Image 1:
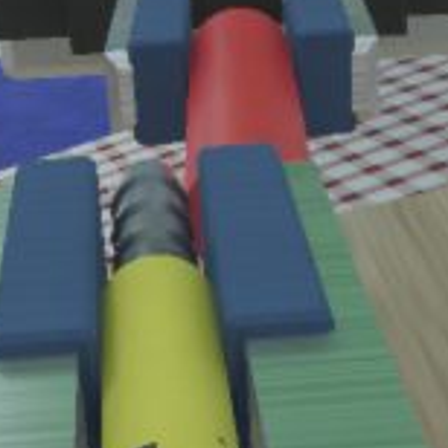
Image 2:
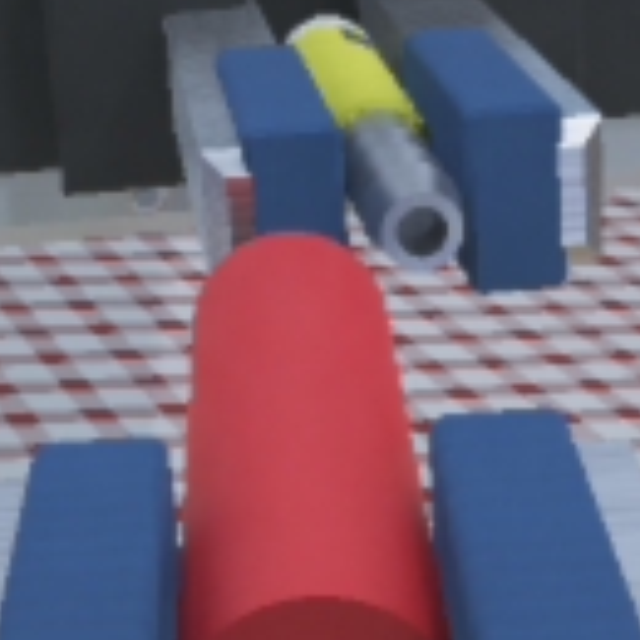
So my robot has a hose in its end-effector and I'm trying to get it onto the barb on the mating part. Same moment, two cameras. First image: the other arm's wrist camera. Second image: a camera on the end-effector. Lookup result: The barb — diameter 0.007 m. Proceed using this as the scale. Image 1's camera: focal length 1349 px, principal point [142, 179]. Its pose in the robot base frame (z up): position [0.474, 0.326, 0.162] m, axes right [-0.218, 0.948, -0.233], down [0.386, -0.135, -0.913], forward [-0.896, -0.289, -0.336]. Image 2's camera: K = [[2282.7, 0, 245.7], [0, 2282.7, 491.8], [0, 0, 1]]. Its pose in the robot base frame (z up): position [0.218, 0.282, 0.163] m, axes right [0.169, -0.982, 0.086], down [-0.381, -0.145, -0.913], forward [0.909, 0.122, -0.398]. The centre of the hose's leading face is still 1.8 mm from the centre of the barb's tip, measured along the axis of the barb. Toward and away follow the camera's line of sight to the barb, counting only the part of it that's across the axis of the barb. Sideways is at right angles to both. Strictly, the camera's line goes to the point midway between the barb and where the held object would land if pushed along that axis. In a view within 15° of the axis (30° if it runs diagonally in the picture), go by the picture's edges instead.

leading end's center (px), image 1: [251, 218]
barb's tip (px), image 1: [148, 186]
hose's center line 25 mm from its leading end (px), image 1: [245, 130]
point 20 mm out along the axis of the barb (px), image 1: [142, 112]
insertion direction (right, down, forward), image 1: [0.03, 0.38, -0.92]
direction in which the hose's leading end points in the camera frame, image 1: [-0.05, 0.36, -0.93]
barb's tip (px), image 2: [422, 231]
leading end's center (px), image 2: [290, 324]
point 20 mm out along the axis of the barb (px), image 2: [473, 320]
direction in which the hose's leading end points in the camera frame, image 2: [-0.01, -0.39, 0.92]
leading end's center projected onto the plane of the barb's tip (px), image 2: [287, 316]
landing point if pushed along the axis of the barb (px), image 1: [253, 227]
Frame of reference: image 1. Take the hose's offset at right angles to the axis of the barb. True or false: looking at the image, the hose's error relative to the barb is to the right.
True
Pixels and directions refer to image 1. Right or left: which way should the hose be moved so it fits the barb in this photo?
left
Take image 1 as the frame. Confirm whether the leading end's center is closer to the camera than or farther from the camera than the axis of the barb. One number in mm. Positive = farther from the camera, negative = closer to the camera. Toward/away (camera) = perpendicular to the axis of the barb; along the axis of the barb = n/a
+5.8
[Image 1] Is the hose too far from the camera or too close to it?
Too far from the camera, by 5.8 mm.
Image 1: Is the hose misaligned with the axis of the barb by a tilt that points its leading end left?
yes
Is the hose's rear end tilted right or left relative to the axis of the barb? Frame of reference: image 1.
right
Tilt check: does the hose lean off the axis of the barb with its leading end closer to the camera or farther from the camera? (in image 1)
closer
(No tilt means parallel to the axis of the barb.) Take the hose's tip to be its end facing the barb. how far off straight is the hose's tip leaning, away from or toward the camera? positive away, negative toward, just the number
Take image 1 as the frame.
-2°
